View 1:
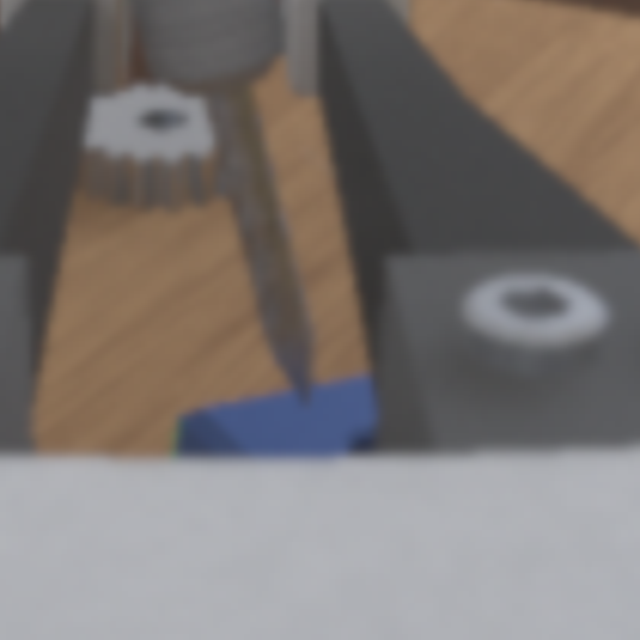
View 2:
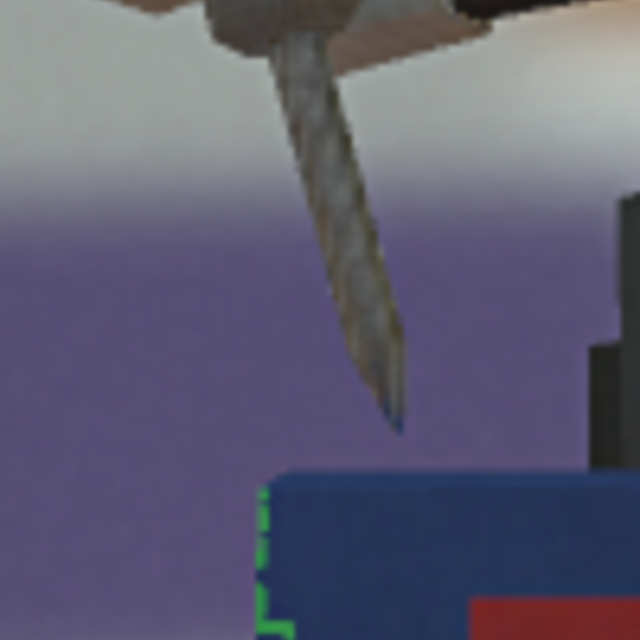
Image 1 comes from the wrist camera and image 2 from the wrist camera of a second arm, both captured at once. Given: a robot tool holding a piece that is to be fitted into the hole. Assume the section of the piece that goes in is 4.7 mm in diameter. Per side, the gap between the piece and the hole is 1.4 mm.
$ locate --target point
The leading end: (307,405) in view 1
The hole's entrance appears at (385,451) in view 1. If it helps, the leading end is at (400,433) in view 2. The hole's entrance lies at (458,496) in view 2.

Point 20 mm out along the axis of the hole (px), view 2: (457,270)
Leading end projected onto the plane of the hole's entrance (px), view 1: (300,441)
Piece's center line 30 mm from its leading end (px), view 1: (232,111)

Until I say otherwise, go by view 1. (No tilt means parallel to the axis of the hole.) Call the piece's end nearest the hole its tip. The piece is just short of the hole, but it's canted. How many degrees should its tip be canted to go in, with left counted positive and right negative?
+22°

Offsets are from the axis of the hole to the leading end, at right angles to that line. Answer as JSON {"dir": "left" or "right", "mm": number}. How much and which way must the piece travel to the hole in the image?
{"dir": "right", "mm": 8.2}

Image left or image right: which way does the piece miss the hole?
Image left
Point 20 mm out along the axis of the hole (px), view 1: (423,267)
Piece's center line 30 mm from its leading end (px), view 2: (303,76)
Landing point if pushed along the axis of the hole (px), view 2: (400,483)

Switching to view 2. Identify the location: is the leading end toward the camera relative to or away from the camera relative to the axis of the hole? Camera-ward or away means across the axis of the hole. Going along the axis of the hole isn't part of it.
Toward
